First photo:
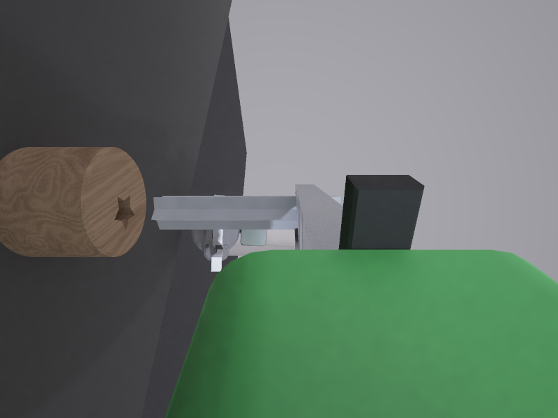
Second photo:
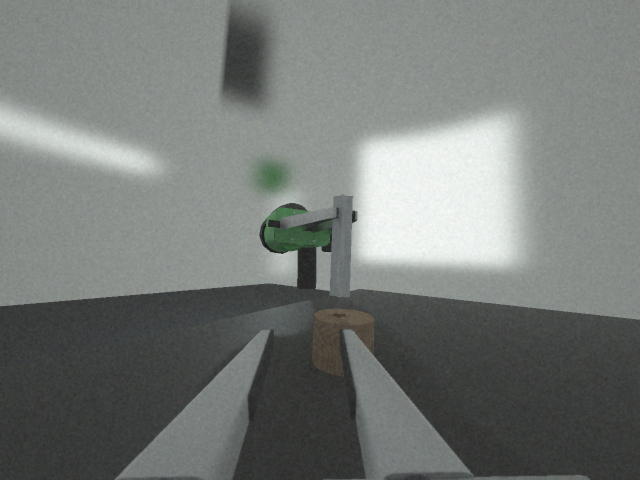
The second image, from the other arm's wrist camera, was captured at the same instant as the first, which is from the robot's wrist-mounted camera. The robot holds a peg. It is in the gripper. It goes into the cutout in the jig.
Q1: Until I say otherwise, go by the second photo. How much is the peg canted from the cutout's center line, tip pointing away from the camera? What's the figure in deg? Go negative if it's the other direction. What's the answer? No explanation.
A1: 0
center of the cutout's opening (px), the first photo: (124, 211)
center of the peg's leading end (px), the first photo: (158, 211)
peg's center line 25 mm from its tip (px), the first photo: (202, 211)
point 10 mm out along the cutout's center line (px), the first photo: (142, 211)
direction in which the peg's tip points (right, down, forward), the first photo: [-1.00, 0.00, 0.00]
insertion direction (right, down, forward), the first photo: [-1.00, 0.00, 0.00]
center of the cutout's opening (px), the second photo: (339, 315)
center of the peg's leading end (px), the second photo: (339, 295)
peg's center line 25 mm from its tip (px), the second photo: (340, 271)
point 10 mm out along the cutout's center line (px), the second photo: (339, 305)
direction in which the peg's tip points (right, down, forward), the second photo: [-0.04, 0.99, -0.10]
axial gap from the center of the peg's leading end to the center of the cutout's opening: 19.7 mm
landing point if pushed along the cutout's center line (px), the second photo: (339, 315)
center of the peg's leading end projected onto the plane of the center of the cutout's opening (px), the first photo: (124, 211)
